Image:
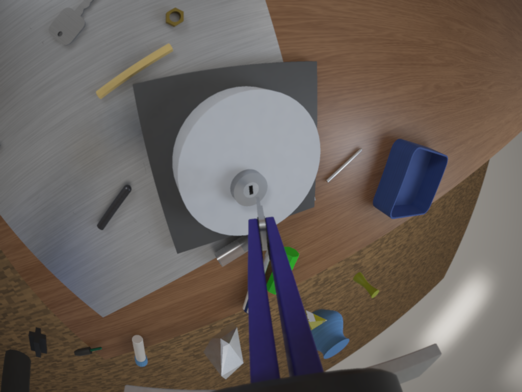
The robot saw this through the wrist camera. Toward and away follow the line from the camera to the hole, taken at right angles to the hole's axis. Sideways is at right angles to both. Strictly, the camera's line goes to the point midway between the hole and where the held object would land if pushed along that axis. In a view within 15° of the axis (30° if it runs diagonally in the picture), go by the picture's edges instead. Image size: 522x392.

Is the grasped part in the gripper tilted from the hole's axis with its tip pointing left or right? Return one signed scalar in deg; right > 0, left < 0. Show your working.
Tip at [257, 198]
30 mm back along its center line: [261, 222]
If it were straight, that would be at [276, 219]
The difference has a component of 13.6 px left
At about 1.53 px/mm, that's 13.6 / 1.53 = 8.9 mm
Its back end leans asin(8.9 / 30) = 17° that way, so its tip points right
Answer: 17
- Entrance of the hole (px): [251, 190]
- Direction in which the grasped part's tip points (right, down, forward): [-0.09, -0.51, 0.86]
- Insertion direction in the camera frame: [-0.43, -0.44, 0.78]
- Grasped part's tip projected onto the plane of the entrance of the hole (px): [251, 192]
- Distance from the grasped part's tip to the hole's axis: 1.8 mm
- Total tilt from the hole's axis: 21°
